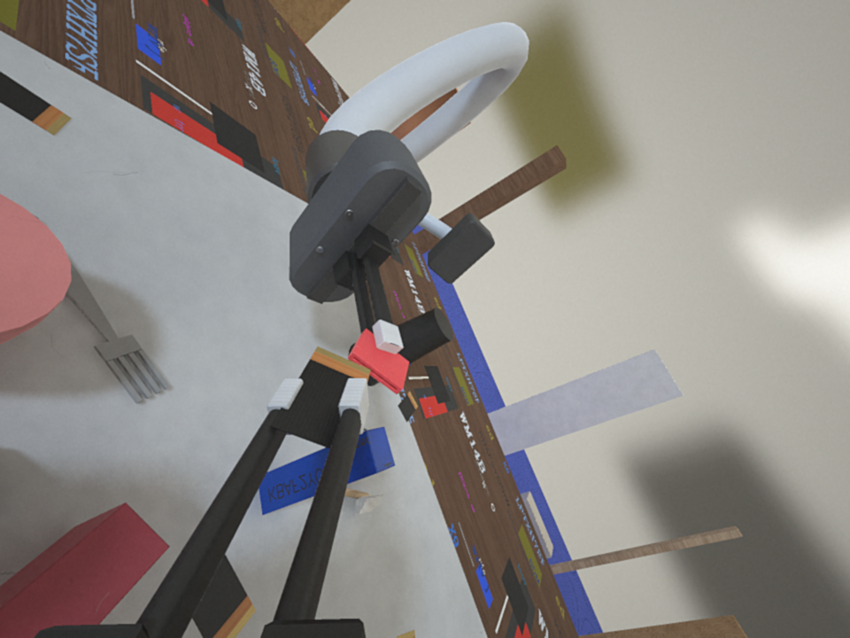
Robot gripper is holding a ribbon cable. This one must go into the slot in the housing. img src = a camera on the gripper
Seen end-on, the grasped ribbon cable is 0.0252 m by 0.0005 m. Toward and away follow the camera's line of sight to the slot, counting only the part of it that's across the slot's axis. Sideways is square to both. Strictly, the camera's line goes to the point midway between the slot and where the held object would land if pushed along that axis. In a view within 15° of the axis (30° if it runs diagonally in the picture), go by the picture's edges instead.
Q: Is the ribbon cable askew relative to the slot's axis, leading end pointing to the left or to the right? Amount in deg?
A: 4.5° left

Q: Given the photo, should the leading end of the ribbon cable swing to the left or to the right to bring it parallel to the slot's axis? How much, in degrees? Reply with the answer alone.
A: 4.5° right

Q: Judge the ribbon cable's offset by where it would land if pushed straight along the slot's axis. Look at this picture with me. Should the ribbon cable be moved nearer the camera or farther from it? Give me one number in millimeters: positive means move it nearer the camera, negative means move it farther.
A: -5 mm

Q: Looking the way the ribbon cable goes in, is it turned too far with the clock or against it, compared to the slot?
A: Against it

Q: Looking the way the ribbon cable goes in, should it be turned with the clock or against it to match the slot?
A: With it

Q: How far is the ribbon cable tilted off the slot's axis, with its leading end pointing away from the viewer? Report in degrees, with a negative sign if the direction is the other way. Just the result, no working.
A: 2.6

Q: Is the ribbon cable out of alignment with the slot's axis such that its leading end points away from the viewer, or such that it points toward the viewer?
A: Away

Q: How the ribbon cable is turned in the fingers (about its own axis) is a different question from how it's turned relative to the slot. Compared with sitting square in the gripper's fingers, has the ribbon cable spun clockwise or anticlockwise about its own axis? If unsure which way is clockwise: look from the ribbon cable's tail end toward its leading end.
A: Clockwise

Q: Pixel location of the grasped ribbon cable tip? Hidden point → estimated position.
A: (344, 358)

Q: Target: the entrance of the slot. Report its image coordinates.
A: (375, 374)

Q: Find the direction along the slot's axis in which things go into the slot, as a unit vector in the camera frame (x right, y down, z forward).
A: [0.07, -0.42, 0.91]

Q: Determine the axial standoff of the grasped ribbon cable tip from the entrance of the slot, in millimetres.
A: 6

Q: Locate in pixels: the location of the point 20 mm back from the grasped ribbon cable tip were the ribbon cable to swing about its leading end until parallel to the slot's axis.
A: (328, 386)

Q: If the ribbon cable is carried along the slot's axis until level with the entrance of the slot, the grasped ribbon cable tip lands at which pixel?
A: (348, 351)
